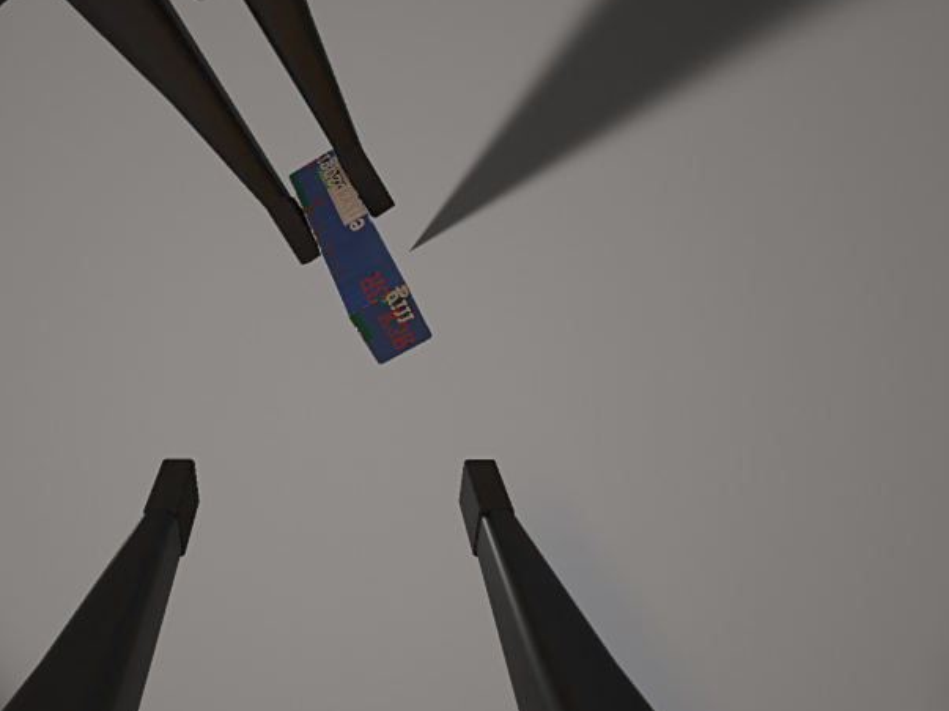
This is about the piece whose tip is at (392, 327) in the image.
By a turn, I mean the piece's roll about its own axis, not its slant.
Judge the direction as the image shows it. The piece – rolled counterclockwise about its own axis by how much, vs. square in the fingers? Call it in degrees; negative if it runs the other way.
-5

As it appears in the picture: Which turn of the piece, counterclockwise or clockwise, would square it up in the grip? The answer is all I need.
counterclockwise
